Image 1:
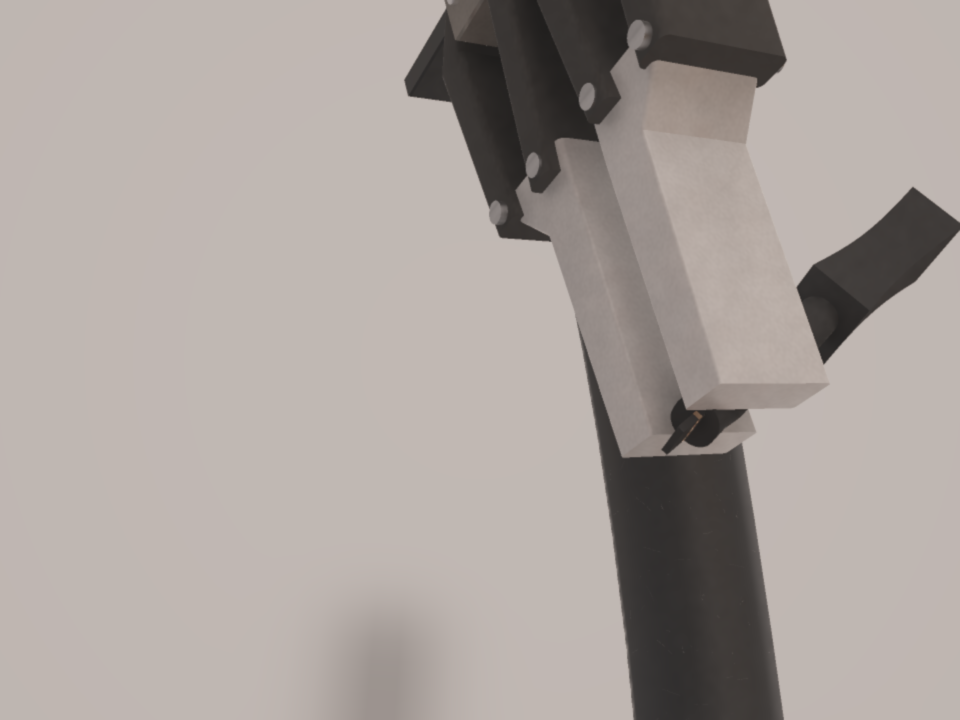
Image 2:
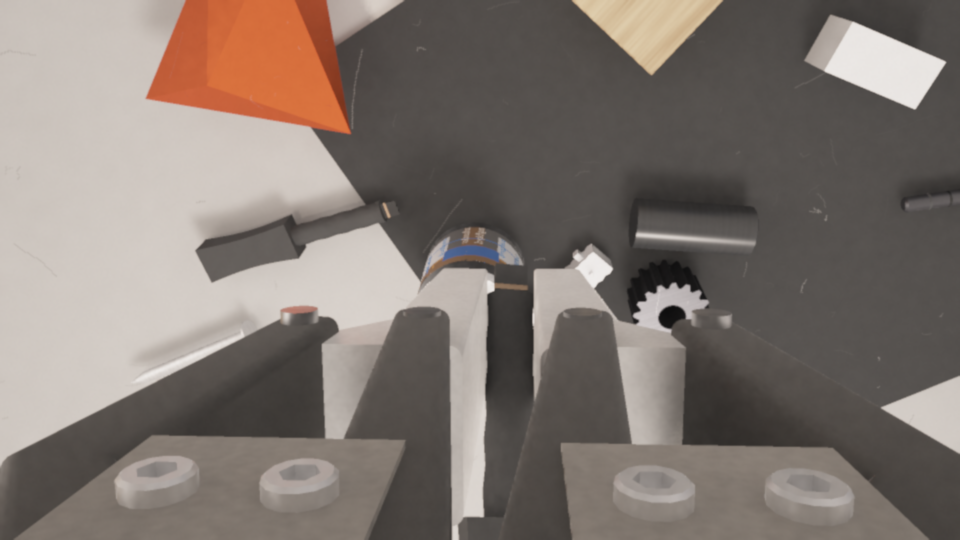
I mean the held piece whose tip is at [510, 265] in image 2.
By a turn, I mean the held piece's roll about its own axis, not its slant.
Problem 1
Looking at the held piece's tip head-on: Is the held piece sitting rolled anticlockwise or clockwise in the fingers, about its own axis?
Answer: anticlockwise
